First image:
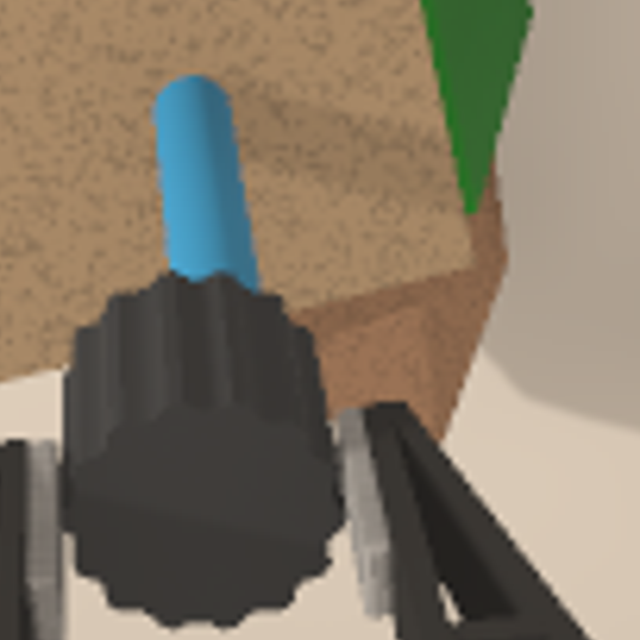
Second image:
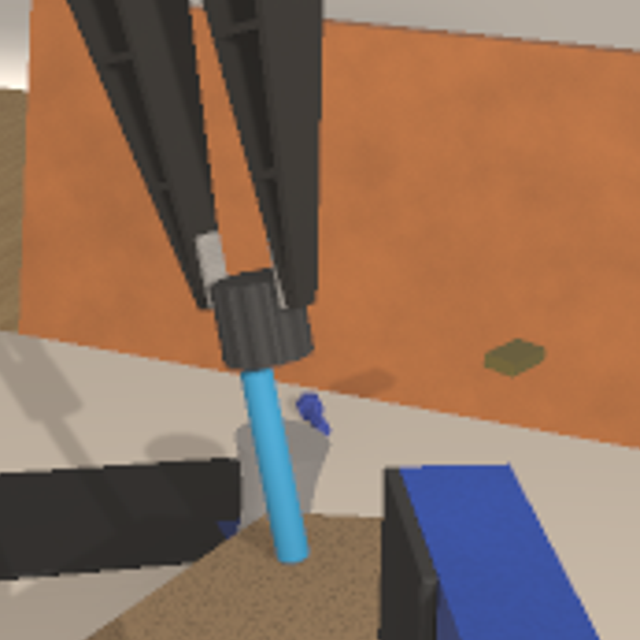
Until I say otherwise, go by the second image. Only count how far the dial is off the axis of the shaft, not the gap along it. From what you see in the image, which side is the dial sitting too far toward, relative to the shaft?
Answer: The right
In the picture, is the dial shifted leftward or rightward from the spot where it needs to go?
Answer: It's shifted rightward.
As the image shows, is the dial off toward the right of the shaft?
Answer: Yes
